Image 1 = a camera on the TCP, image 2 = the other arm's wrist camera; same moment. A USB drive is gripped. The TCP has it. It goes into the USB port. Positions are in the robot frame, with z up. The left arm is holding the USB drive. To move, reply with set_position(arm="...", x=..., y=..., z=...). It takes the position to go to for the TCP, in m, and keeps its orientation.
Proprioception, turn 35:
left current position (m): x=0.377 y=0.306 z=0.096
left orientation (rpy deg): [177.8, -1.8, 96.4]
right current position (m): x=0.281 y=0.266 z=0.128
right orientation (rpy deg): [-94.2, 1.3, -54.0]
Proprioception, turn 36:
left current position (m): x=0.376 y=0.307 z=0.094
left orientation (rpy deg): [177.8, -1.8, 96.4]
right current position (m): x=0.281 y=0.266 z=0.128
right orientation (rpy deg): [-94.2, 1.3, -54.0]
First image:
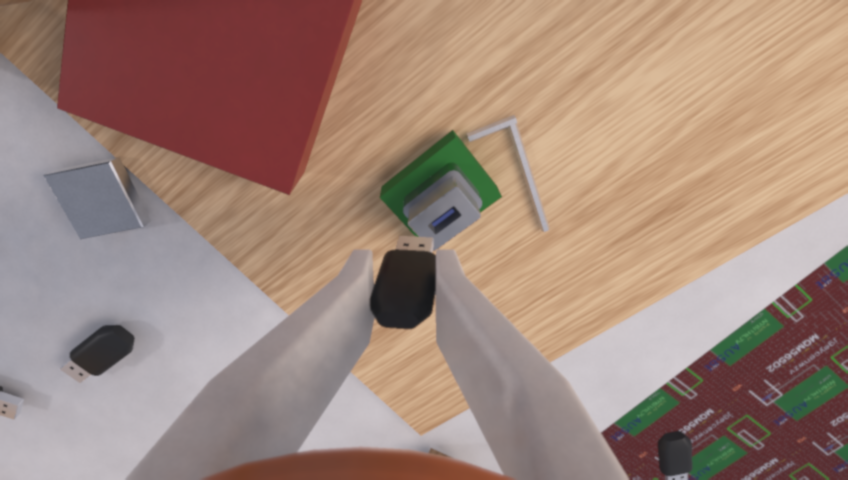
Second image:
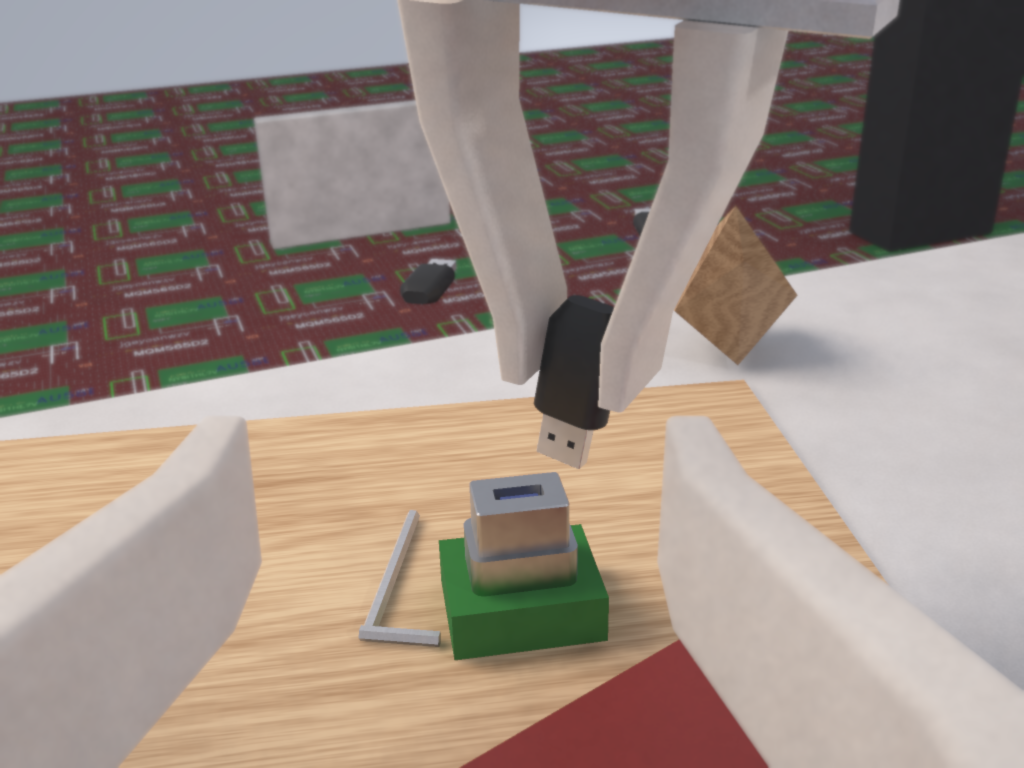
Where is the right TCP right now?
x=0.281 y=0.266 z=0.128
